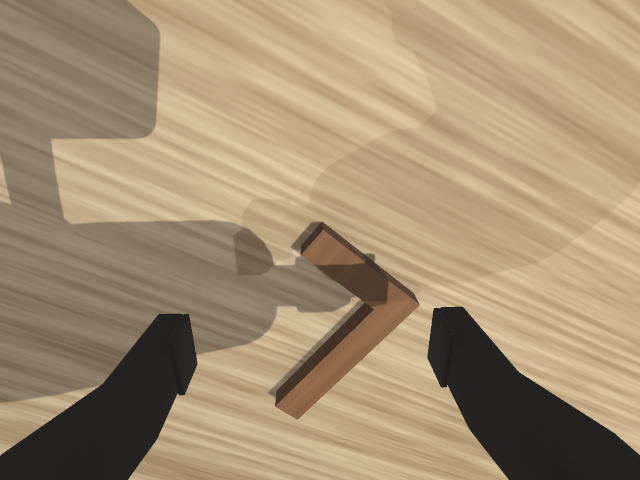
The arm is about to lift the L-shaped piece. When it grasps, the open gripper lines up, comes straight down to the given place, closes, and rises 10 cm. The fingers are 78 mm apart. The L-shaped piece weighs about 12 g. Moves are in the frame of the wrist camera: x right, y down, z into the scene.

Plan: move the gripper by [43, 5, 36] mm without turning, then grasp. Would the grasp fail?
Yes

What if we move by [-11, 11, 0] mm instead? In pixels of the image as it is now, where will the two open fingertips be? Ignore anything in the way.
[161, 373] and [397, 367]

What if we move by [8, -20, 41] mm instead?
[244, 268] and [419, 265]

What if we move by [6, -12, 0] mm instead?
[213, 302] and [448, 296]

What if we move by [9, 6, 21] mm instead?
[236, 339] and [436, 334]

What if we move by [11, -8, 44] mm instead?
[253, 294] and [423, 290]

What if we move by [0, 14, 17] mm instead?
[210, 364] and [416, 358]

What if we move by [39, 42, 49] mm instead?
[315, 398] and [480, 393]
